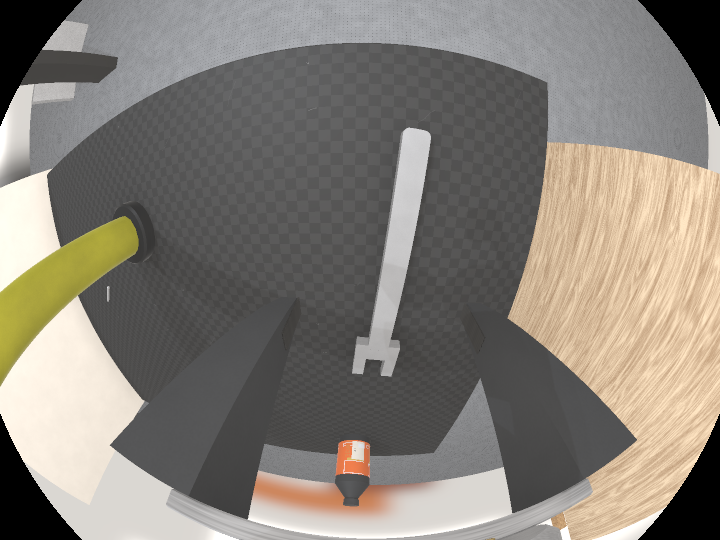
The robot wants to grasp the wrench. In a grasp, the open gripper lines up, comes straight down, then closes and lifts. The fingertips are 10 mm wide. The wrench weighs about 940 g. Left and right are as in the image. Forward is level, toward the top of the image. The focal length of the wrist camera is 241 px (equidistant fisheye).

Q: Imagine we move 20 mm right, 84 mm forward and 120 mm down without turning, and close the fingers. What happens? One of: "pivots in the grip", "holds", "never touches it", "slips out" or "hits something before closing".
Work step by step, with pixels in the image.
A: Open fingertips: [352, 142] and [446, 149]
Their height above the table: 9 mm
Way in: clear.
The fingers overlap it by 6 mm from their tips.
Width at the pads: 24 mm
Once gripped, the pads press on it head-on.
Weight: about 940 g
Center of mass: [389, 289], 146 mm horizontally from the middle of where it's gripped
That's more twist than the pads can resist.
Answer: pivots in the grip

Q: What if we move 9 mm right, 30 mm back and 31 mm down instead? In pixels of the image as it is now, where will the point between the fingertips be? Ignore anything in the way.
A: [392, 318]

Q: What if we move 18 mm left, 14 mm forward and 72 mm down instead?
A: [354, 236]

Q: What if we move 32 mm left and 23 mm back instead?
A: [324, 341]

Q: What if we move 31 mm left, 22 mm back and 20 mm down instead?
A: [330, 317]
